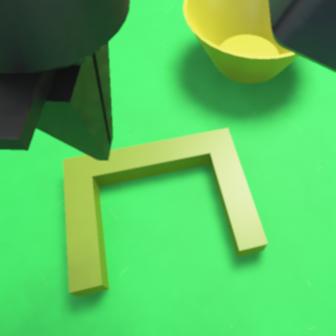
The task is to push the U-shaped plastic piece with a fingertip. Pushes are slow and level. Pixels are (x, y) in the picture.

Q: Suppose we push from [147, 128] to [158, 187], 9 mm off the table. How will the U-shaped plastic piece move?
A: It slides along with almost no turn.
